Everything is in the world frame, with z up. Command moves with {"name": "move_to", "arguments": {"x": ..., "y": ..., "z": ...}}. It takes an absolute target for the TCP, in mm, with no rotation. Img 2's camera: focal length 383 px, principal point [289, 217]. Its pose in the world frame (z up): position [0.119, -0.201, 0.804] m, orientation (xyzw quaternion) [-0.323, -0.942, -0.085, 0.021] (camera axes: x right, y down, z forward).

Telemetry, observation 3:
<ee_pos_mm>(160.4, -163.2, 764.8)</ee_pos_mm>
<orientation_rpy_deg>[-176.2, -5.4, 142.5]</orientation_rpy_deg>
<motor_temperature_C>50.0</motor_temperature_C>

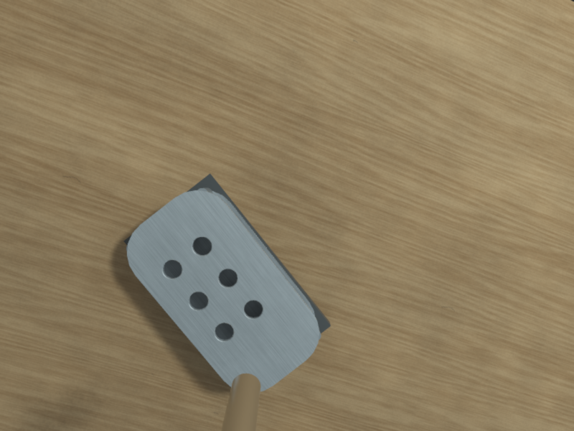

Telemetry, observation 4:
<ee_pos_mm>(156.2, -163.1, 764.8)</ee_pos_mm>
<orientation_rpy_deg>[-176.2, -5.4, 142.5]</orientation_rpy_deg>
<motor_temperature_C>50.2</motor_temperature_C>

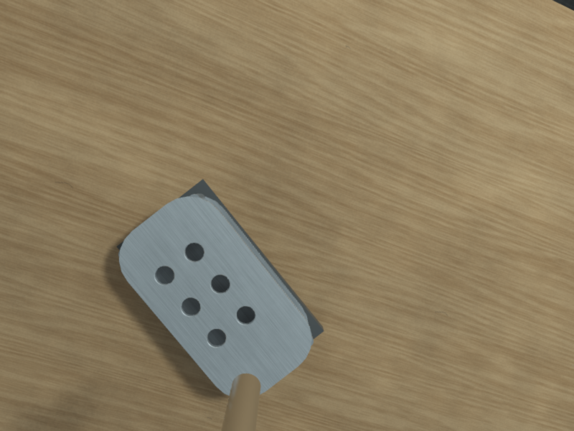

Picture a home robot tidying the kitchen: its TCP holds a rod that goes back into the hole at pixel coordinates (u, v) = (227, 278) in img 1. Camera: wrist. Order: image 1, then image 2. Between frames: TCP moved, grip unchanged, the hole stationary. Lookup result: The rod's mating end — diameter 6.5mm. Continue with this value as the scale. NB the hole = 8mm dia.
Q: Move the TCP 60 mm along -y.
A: {"name": "move_to", "arguments": {"x": 156.2, "y": -223.1, "z": 764.8}}
